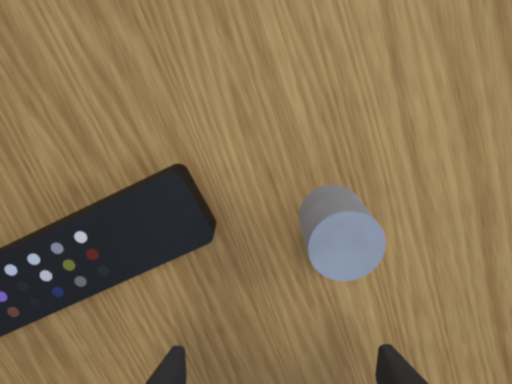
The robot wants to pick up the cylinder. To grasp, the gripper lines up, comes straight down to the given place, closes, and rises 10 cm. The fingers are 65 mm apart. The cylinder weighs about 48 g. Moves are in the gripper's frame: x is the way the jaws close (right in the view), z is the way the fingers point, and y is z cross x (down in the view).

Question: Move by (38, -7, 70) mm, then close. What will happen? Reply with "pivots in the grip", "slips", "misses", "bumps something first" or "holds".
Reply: misses
